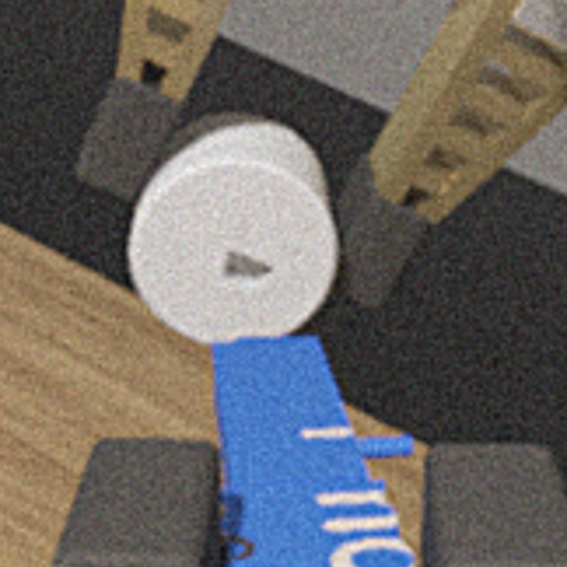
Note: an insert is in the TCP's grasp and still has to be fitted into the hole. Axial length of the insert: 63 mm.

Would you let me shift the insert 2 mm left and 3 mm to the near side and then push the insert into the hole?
No. That move goes the wrong way. Swing the insert's tail end 4° left and 8° to the far side, pivoting on its leading end. Turn it 27° clockwise, as seen from its tail end. Shift the insert 2 mm left and 3 mm to the far side. Then guide it straight in.
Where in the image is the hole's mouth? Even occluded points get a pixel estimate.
(245, 272)
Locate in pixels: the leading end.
(261, 350)
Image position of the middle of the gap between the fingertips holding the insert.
(321, 537)
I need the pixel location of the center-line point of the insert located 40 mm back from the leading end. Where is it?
(305, 530)
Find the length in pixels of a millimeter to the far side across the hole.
7.0
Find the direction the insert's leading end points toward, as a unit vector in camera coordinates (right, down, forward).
[-0.12, -0.24, 0.96]
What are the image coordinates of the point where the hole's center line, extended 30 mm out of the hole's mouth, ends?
(247, 388)
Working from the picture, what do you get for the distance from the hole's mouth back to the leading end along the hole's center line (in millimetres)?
28 mm
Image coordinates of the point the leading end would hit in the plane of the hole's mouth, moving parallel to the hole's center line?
(257, 248)
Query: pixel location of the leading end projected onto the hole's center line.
(247, 378)
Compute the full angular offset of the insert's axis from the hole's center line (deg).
9°
